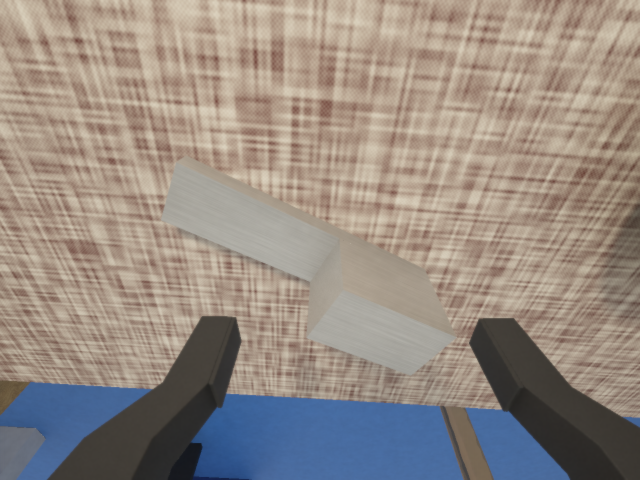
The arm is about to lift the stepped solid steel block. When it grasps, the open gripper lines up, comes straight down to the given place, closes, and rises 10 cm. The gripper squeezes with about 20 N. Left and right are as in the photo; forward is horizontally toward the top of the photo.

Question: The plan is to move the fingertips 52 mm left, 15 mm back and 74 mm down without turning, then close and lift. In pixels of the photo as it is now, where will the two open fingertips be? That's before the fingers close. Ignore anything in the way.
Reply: (185, 243) and (316, 243)

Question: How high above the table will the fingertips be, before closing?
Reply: 18 mm

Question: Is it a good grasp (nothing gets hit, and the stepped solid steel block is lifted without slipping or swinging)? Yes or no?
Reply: No

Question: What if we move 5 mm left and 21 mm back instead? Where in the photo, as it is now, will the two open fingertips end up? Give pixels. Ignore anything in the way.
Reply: (233, 366) and (442, 369)

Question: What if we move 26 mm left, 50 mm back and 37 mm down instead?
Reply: (222, 337) and (365, 338)
